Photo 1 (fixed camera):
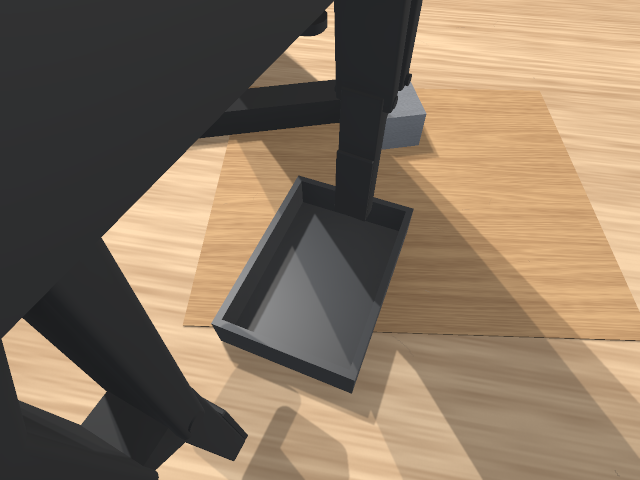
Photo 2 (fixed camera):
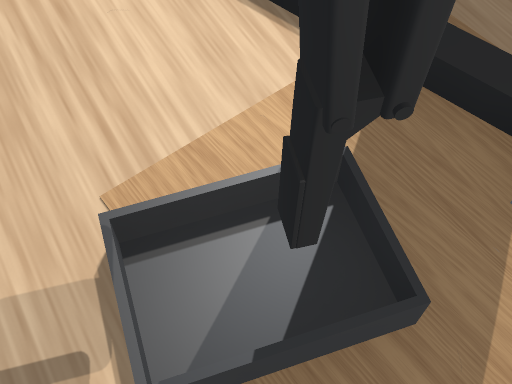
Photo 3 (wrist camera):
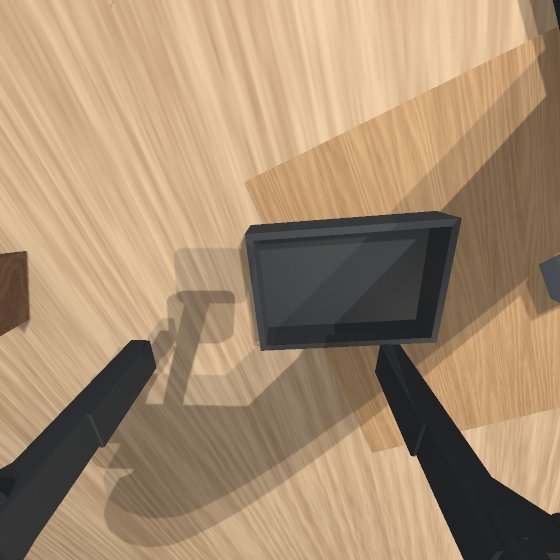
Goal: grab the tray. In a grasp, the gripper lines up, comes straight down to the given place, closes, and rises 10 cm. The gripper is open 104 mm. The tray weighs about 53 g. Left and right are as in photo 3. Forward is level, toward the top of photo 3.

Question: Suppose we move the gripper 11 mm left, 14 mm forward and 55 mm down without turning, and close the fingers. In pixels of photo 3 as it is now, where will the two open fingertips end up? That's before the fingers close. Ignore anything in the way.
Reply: (174, 280) and (335, 281)

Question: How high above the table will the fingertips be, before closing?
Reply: 11 mm

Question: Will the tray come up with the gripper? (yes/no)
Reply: yes

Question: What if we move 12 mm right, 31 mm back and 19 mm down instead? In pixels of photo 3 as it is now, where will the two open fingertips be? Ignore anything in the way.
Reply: (199, 374) and (378, 378)

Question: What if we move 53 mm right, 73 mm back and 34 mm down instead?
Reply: (271, 405) and (421, 409)

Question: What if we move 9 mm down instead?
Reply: (162, 342) and (371, 345)

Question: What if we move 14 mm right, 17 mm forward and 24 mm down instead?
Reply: (195, 299) and (394, 301)

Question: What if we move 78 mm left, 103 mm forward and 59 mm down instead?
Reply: (22, 121) and (218, 120)

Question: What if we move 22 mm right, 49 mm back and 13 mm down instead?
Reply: (217, 405) and (395, 409)

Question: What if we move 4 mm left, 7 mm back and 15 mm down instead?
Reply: (162, 346) and (358, 350)
